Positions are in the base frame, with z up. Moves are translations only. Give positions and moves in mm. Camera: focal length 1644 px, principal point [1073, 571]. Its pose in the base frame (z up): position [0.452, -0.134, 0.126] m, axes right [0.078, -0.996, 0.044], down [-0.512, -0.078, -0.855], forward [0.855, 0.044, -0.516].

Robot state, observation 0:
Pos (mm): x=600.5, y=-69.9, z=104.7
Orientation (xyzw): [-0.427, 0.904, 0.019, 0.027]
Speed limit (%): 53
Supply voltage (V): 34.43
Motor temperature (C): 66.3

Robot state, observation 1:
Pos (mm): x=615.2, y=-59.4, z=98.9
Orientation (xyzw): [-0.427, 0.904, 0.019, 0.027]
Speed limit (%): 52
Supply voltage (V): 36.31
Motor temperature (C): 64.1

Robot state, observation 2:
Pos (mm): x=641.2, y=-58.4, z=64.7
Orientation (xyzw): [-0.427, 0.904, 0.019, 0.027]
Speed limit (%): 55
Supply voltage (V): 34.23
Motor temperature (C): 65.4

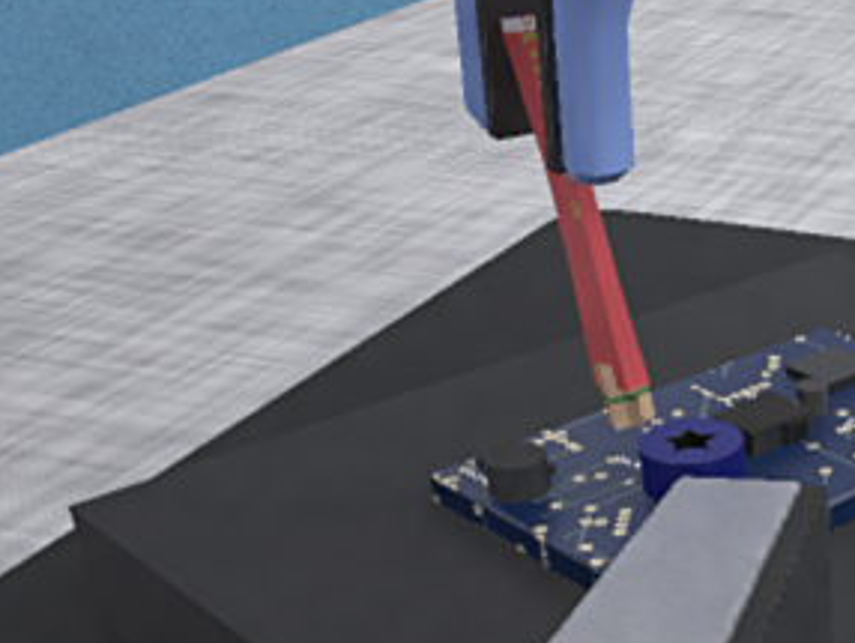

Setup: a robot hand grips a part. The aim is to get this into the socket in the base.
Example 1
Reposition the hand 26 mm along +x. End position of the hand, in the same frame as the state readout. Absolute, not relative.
x=667.2, y=-58.4, z=64.7
